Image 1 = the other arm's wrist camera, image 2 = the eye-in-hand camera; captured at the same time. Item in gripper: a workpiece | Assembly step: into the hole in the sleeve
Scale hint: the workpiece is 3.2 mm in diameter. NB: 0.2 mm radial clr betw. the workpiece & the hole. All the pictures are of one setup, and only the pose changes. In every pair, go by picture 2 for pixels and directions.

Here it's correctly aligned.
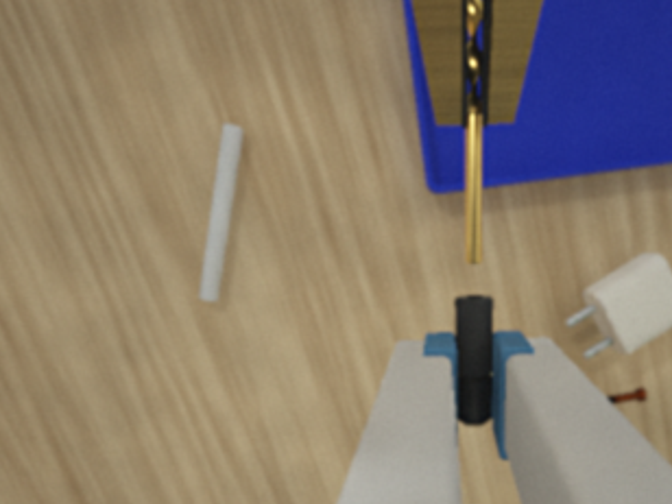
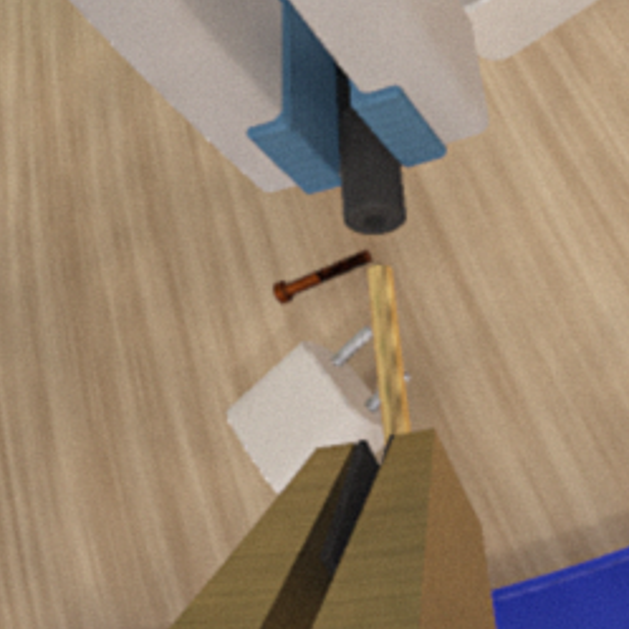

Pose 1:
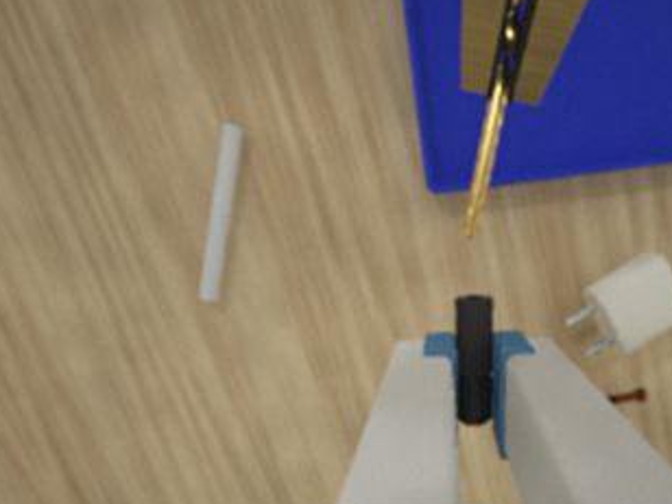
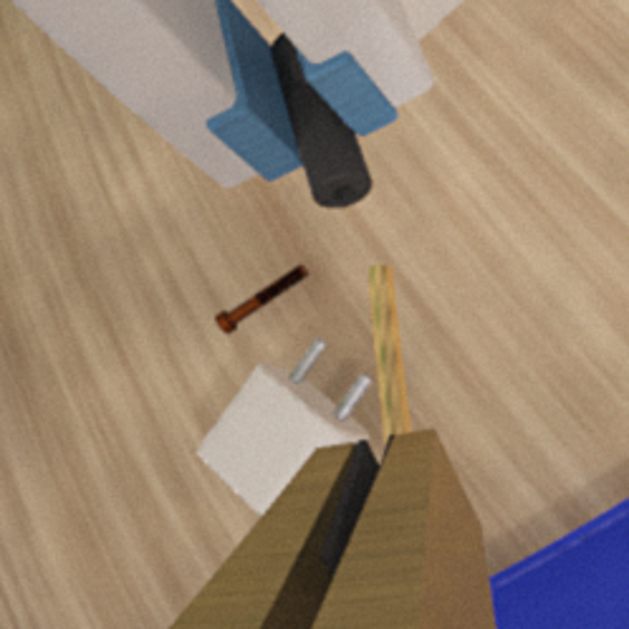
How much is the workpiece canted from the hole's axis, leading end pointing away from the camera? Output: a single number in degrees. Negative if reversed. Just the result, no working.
0
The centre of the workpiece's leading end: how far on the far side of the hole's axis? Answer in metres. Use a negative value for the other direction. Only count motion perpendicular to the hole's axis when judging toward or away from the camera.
0.0009
